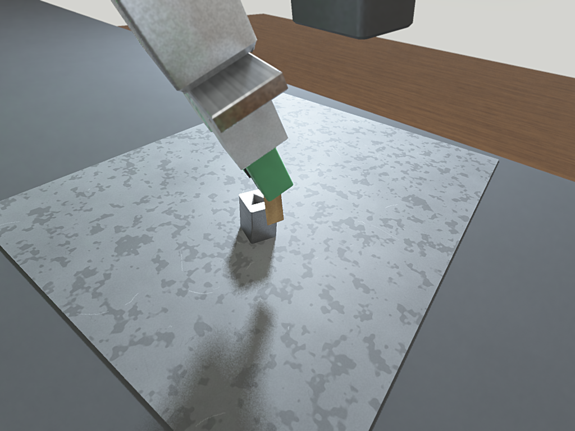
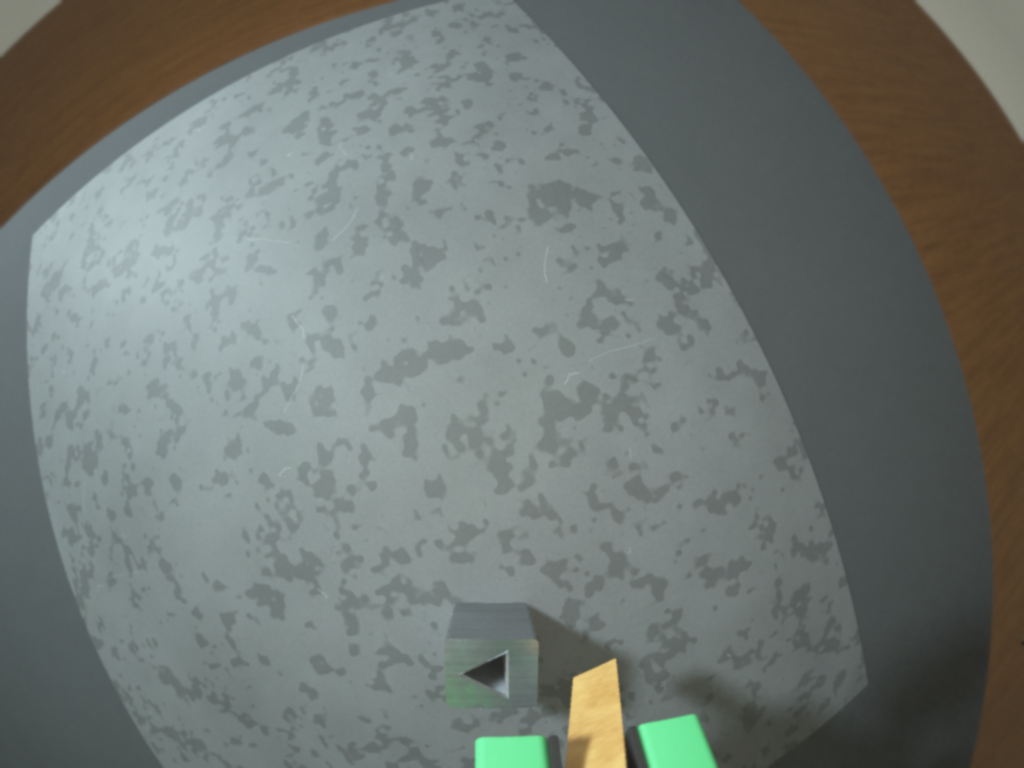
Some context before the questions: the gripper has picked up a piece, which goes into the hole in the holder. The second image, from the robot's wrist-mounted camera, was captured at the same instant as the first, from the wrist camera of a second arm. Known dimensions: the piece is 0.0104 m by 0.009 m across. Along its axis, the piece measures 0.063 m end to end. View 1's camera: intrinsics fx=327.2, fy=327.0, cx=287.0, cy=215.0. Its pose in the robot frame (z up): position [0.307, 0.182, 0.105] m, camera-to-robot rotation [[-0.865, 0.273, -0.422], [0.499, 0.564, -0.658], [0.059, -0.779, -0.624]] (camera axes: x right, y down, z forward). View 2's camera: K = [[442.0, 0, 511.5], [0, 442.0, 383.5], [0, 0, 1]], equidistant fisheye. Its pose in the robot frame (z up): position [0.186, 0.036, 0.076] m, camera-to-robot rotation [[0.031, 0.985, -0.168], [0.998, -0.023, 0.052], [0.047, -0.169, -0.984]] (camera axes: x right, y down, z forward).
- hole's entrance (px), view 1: [258, 199]
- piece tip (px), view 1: [273, 221]
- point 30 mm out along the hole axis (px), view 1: [258, 156]
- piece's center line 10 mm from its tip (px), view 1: [271, 205]
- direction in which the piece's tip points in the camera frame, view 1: [0.09, 0.87, 0.49]
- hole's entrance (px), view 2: [491, 675]
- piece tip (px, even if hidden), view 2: [600, 676]
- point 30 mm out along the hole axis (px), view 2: [492, 755]
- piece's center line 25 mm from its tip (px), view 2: [602, 744]
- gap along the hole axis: 1 mm
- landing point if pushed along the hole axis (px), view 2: [599, 674]
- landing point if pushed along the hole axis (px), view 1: [273, 222]

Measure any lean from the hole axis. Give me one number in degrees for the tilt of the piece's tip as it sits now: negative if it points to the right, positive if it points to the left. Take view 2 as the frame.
-13°

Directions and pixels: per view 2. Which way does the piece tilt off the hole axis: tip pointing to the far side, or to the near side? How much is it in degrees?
0°

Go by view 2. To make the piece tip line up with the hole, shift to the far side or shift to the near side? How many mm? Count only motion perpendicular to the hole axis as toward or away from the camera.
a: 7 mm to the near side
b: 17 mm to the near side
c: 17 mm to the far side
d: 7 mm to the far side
a

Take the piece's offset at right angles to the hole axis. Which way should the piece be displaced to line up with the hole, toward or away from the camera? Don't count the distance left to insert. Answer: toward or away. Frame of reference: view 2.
toward

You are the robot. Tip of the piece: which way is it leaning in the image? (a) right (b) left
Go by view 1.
a

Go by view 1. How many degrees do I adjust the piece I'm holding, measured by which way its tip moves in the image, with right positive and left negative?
-8°
